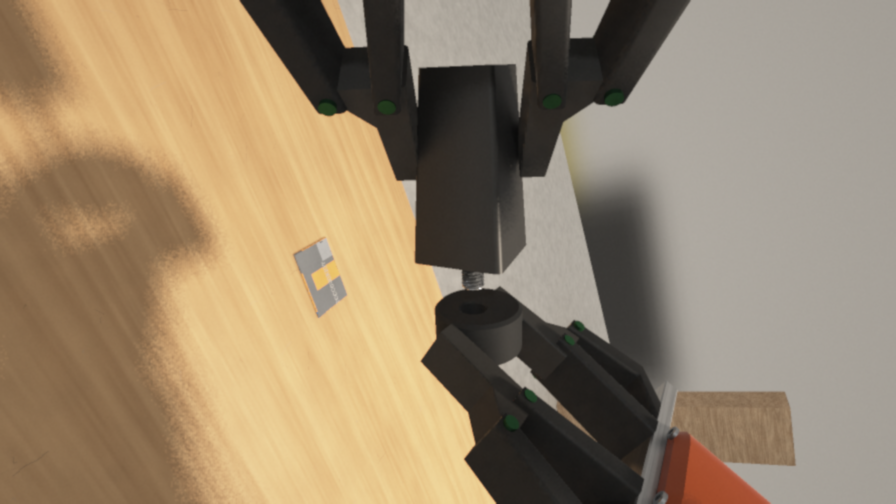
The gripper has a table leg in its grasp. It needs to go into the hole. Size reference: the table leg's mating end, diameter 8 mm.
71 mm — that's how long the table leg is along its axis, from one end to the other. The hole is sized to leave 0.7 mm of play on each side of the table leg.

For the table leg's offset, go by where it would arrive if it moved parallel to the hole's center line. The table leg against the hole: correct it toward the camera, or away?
away
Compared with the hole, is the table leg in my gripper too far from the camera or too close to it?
It's too close to the camera.
